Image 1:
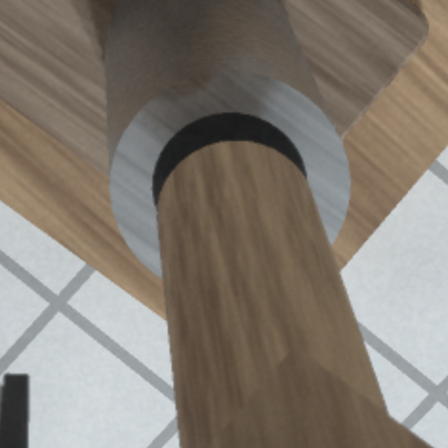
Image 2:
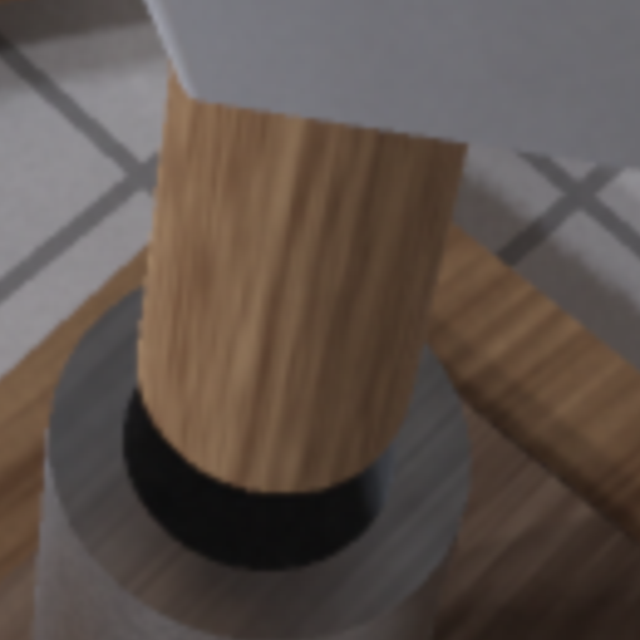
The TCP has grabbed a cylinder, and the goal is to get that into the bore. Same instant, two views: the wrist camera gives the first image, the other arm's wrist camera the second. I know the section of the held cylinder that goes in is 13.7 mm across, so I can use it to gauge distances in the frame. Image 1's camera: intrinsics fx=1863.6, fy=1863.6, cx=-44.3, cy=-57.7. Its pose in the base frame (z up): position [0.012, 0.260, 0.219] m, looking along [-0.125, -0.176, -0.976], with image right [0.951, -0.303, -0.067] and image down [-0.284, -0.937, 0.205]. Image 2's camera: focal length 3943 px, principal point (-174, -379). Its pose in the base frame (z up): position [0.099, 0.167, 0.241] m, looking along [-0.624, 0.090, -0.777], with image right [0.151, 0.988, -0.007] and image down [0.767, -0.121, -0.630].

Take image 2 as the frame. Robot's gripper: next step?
It's lined up and straight, so slide it straight in.
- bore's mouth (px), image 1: (229, 186)
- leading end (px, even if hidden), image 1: (234, 208)
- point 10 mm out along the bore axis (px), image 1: (238, 225)
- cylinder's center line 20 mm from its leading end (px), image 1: (254, 297)
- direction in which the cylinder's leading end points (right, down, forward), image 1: [0.07, -0.20, 0.98]
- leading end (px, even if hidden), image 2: (271, 386)
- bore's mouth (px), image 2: (259, 444)
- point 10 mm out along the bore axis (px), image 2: (274, 350)
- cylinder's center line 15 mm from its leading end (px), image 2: (297, 233)
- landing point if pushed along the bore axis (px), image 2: (261, 444)
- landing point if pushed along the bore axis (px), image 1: (228, 185)
